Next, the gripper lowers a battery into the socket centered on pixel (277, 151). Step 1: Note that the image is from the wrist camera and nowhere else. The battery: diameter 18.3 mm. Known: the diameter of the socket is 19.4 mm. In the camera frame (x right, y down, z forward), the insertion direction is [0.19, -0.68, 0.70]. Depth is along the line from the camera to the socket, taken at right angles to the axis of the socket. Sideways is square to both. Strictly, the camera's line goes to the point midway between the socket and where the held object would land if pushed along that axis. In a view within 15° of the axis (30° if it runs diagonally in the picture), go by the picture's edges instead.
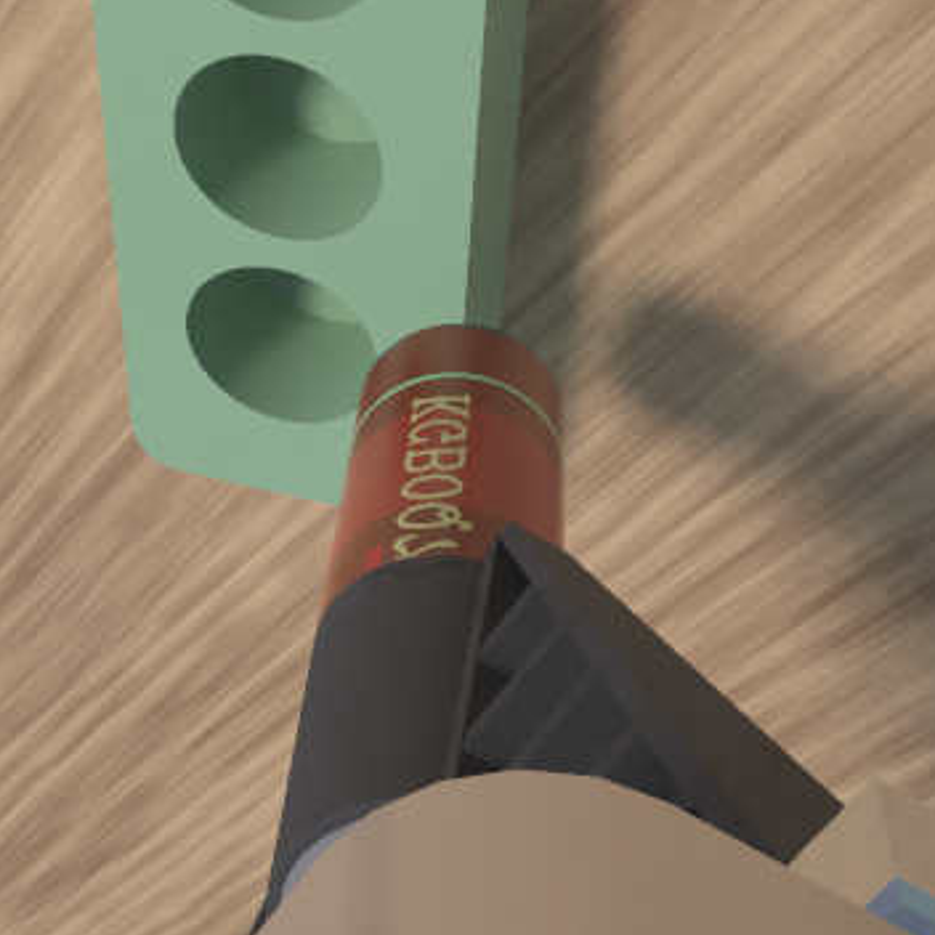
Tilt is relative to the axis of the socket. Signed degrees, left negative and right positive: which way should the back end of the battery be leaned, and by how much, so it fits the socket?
-6°
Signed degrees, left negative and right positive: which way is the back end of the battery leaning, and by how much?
+6°
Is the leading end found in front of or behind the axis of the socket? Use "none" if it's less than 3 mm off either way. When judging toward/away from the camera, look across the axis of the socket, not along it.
Behind
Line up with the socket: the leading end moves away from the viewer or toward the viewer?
Toward
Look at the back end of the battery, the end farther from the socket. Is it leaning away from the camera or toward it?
Toward it
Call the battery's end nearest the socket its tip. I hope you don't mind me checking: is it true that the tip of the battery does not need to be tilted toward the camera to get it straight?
No
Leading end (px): (461, 414)
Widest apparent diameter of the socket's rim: 224 px
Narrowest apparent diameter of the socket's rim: 167 px
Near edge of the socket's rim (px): (310, 69)
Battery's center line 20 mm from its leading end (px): (451, 531)
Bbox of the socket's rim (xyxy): [173, 55, 382, 239]
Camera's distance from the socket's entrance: 17.9 cm
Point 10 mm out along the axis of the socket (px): (240, 215)
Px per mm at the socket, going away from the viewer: 8.7
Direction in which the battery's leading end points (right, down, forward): [-0.03, -0.52, 0.85]
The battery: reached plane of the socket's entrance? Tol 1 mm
No
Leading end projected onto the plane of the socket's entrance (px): (496, 325)
